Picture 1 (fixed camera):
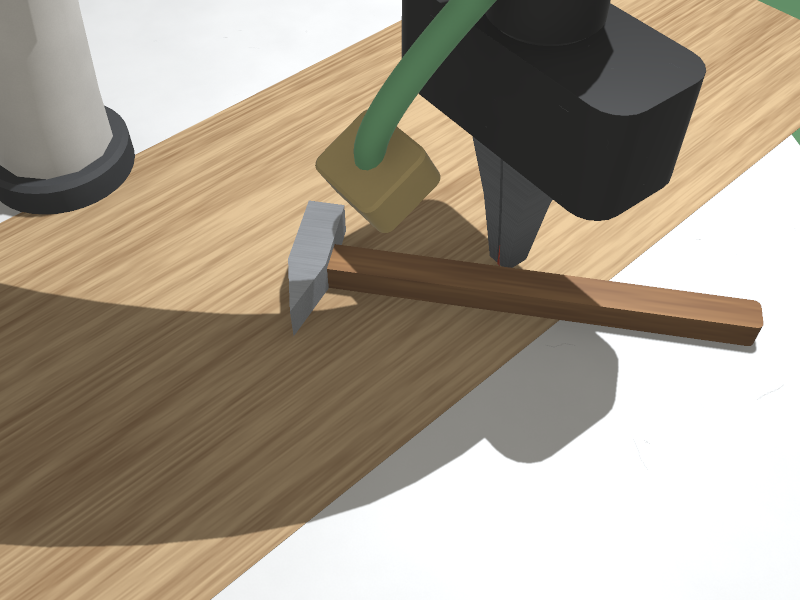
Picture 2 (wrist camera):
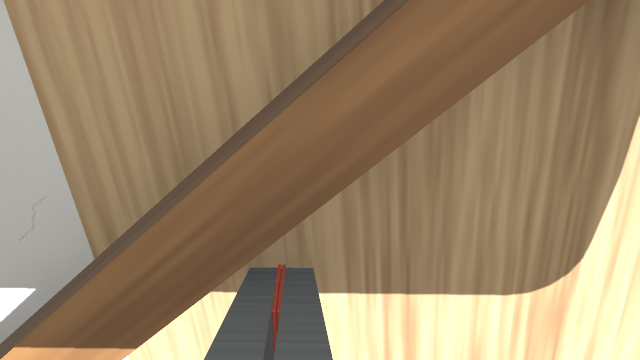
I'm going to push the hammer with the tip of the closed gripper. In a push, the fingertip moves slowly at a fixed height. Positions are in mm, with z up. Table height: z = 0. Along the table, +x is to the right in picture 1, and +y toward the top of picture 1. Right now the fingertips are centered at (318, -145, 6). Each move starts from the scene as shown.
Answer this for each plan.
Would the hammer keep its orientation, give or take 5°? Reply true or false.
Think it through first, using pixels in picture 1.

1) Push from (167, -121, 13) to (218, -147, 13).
Center of mass: (348, 262)
Path: (245, 220) to (332, 252)
The line of the push goes through the center of mass.
That leaves almost no lever to turn it.
Answer: true

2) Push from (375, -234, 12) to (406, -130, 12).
Center of mass: (348, 262)
Path: (636, 383) to (659, 232)
Looking along the push, its line passes 164 mm right of the center of mass.
Pushing on the right turns it counterclockwise.
Answer: false

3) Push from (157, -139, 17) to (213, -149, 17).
Center of mass: (348, 262)
Path: (224, 237) to (322, 251)
The line of the push goes through the center of mass.
That leaves almost no lever to turn it.
Answer: true

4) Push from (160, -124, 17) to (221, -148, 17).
Center of mass: (348, 262)
Path: (233, 219) to (336, 250)
Looking along the push, its line passes 1 mm left of the center of mass.
That leaves almost no lever to turn it.
Answer: true
